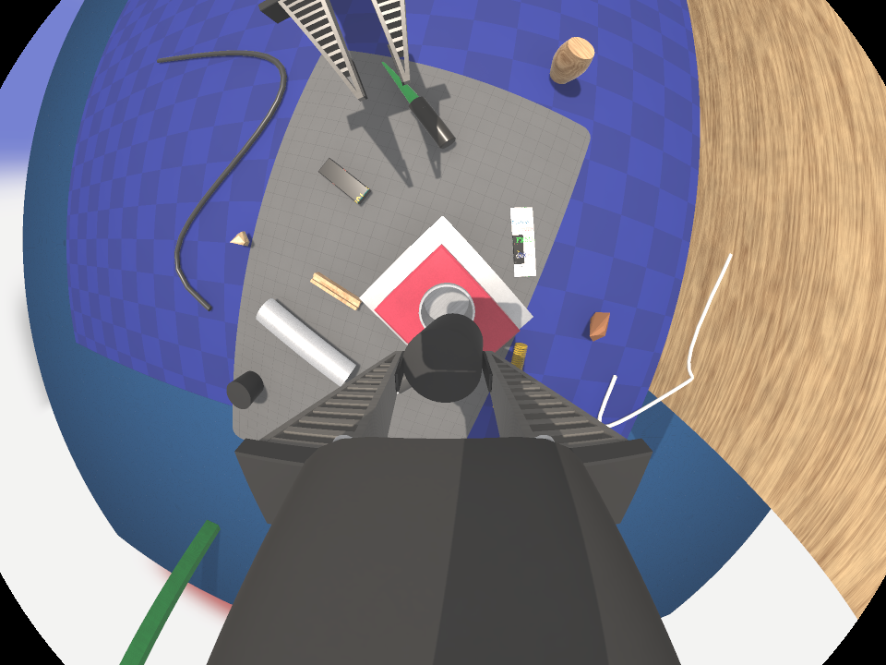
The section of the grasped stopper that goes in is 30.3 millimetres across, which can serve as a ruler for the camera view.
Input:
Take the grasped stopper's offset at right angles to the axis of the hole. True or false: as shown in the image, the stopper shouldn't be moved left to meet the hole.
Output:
False

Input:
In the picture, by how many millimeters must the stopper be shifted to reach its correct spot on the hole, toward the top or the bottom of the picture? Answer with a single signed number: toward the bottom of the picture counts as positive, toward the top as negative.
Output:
-6.3 mm

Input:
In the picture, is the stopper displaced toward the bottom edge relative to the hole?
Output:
Yes

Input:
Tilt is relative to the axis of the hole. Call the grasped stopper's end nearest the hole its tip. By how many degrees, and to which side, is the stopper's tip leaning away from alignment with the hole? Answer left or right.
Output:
10.9 degrees, right
